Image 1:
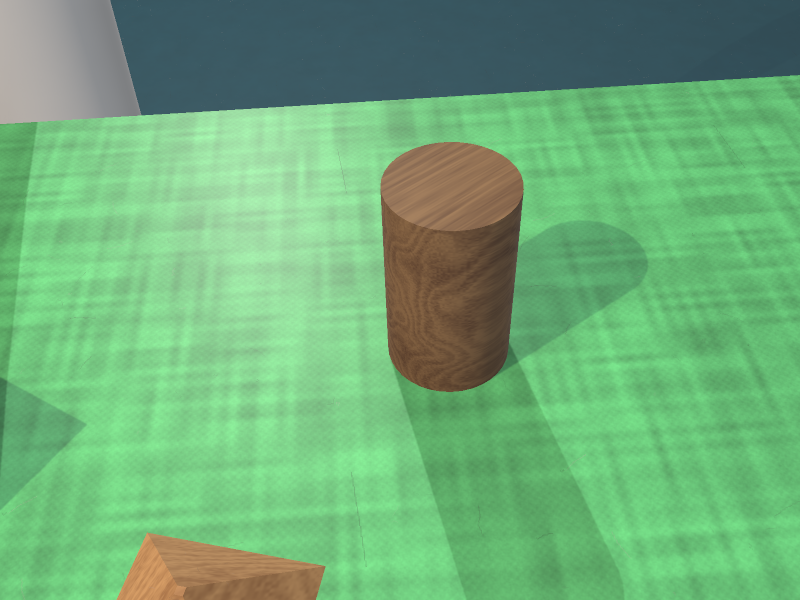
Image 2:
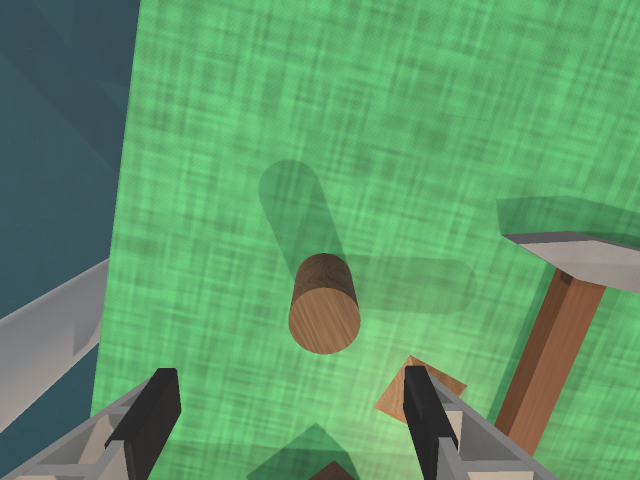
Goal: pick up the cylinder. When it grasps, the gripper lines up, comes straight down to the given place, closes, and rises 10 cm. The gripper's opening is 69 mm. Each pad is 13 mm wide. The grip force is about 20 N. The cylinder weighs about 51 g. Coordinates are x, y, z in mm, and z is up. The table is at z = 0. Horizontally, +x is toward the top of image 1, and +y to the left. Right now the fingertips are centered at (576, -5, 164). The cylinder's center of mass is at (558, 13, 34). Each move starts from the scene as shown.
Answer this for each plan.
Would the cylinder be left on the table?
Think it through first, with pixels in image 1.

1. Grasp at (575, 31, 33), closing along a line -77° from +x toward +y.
Open fingertips: (287, 257) and (497, 221)
Their height above the table: 33 mm
Way in: clear.
The fingers overlap it by 34 mm from their tips.
They meet a corner or a slope.
That's too steep for friction to hold.
Answer: Yes

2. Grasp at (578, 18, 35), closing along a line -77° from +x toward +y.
Open fingertips: (325, 244) and (534, 208)
Their height above the table: 35 mm
Way in: clear.
The fingers overlap it by 32 mm from their tips.
They meet a corner or a slope.
That's too steep for friction to hold.
Answer: Yes

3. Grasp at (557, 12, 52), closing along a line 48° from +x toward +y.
Open fingertips: (368, 181) and (551, 283)
Their height above the table: 52 mm
Way in: clear.
The fingers overlap it by 16 mm from their tips.
Width at the pads: 39 mm
Once gripped, the pads press on it head-on.
Weight: about 51 g
Center of mass: (449, 271), 0 mm horizontally from the middle of where it's gripped
The pads can hold that.
Answer: No
